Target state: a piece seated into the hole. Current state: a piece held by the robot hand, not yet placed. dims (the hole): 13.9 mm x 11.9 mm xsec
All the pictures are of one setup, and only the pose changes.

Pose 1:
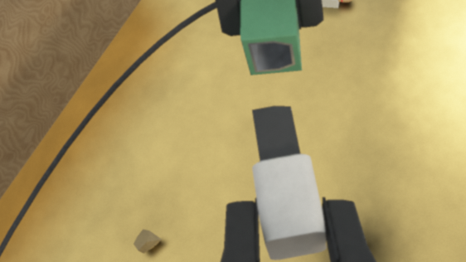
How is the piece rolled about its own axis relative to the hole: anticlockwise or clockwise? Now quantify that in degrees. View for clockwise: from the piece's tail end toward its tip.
1.5° clockwise
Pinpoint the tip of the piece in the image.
(273, 117)
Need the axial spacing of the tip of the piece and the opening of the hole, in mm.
19.8

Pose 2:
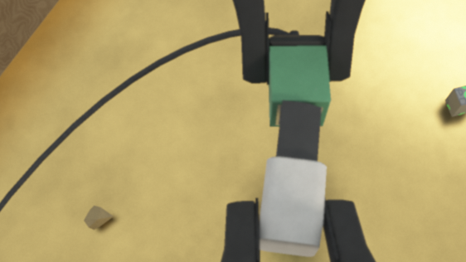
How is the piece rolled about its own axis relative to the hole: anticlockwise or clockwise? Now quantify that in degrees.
0.0°
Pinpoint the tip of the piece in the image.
(300, 111)
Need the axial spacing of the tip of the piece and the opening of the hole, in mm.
1.0

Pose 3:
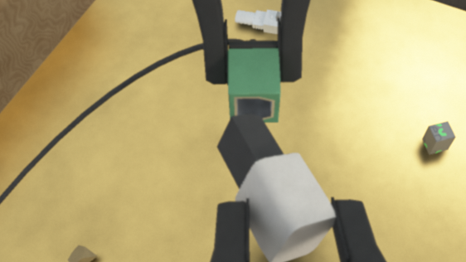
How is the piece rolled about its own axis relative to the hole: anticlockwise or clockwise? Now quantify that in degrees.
24.1° clockwise
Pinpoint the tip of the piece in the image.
(239, 128)
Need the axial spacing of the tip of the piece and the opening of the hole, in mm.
16.0

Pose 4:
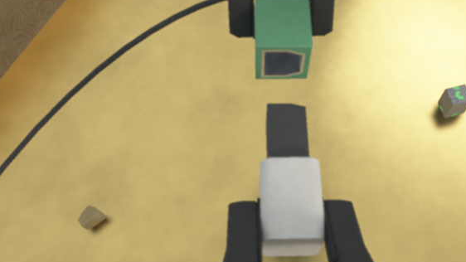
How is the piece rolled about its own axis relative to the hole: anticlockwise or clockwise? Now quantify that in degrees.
0.0°
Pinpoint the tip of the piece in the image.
(285, 113)
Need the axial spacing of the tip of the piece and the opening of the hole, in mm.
17.9

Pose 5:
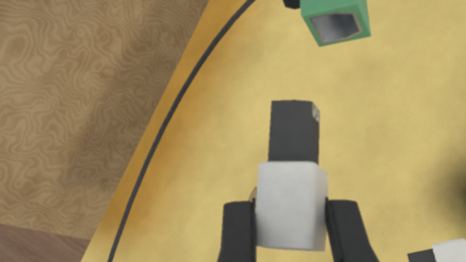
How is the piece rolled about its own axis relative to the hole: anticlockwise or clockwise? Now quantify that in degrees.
3.2° clockwise
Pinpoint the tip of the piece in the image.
(297, 106)
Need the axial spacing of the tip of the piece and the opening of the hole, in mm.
25.3

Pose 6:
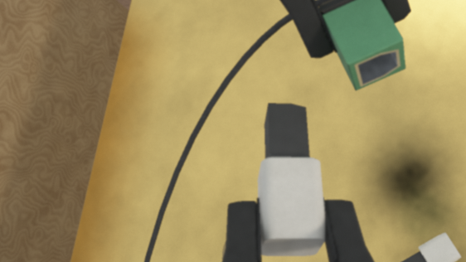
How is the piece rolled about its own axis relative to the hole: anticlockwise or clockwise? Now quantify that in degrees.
20.9° clockwise
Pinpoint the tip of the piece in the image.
(285, 113)
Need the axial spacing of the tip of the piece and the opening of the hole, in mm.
1.9

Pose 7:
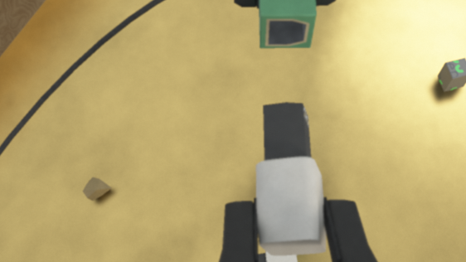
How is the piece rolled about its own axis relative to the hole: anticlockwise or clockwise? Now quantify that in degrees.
14.7° anticlockwise
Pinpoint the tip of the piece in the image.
(286, 111)
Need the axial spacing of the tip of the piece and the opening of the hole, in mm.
27.7

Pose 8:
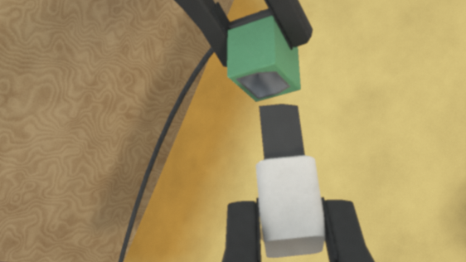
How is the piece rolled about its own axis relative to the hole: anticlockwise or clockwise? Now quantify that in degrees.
25.0° clockwise
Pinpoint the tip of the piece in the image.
(278, 114)
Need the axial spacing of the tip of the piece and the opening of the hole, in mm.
15.2
